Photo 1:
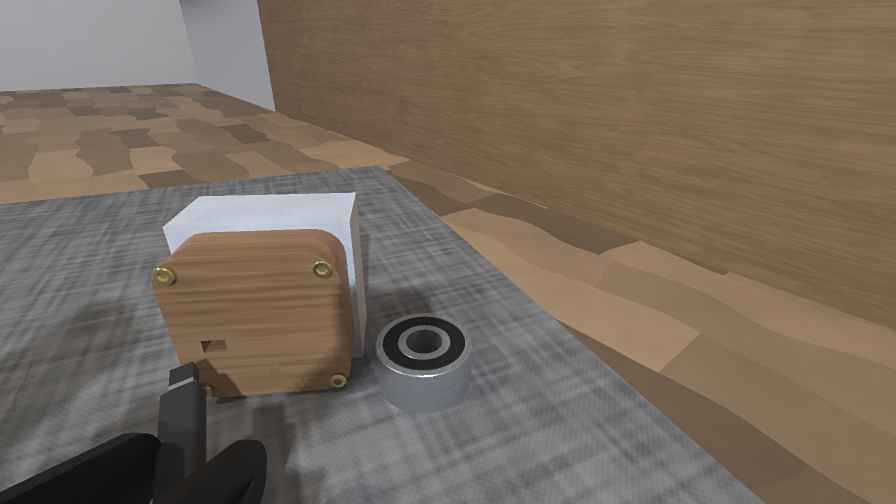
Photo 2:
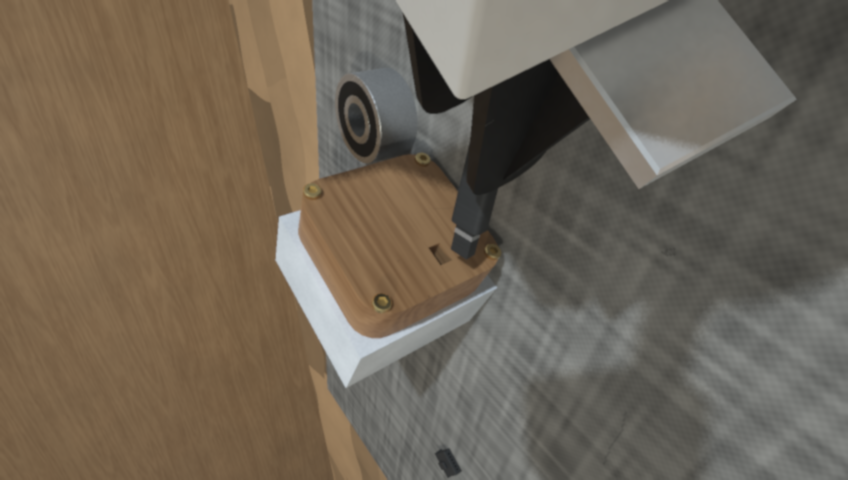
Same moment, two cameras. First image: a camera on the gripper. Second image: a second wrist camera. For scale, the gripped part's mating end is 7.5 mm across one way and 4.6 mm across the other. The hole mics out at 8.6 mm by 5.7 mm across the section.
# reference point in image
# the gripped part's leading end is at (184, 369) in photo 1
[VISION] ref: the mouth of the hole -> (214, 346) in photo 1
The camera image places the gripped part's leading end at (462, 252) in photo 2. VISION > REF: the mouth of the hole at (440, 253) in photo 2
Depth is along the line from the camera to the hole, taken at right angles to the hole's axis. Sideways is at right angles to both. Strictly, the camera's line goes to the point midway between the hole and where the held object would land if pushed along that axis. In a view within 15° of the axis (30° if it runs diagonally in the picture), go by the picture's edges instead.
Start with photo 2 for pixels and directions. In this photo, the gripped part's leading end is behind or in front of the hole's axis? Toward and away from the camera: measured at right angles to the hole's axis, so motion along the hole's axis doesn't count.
in front
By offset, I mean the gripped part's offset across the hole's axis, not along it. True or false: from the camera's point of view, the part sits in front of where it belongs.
True
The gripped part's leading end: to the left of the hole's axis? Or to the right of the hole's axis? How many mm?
7 mm right
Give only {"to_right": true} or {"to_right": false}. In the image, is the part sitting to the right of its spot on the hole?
{"to_right": true}
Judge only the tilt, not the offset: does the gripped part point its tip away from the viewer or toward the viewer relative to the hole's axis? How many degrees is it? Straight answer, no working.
14° toward
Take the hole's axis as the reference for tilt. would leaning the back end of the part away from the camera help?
no
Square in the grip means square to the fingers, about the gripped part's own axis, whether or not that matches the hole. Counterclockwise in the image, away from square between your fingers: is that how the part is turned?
Yes
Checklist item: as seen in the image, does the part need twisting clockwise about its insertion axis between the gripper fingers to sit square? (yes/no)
Yes
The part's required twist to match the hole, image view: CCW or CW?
CW
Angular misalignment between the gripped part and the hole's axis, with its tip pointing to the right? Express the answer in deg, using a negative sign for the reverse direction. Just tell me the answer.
15
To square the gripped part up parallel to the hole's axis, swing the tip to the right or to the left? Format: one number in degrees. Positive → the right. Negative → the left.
-15
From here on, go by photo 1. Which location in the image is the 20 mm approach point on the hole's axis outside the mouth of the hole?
(191, 386)
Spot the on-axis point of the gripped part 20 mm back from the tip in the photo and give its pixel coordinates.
(183, 414)
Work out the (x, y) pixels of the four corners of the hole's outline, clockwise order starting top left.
(200, 341), (224, 339), (228, 351), (204, 353)
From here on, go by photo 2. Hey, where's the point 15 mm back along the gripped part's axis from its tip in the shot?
(471, 217)
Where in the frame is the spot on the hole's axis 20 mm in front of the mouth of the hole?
(458, 222)
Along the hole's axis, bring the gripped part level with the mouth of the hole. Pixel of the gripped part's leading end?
(453, 266)
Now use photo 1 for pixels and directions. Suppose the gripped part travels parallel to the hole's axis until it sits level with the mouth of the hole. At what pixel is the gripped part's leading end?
(196, 350)
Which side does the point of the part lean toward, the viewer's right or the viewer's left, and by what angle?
The viewer's left, 19°
